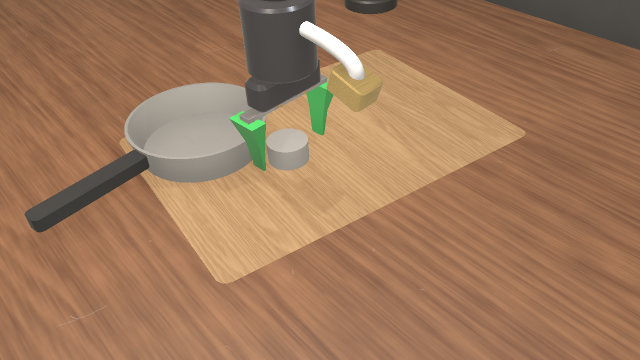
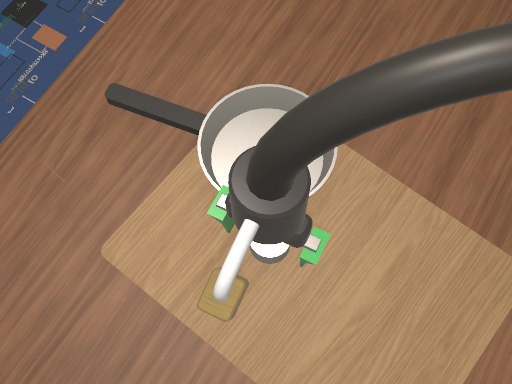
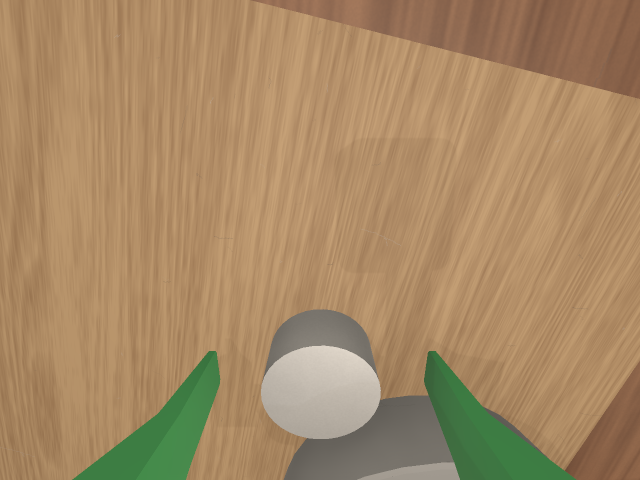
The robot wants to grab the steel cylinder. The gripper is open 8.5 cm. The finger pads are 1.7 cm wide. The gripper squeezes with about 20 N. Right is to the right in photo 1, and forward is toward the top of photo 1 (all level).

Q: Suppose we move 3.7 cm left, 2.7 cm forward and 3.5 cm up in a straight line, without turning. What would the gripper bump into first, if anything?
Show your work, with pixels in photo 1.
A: Path of the gripper's tip: (290, 149) to (255, 110)
Height above the table: 1.3 cm to 4.9 cm
After 1.5 cm, a finger hits the pan at (240, 143).
Answer: The pan
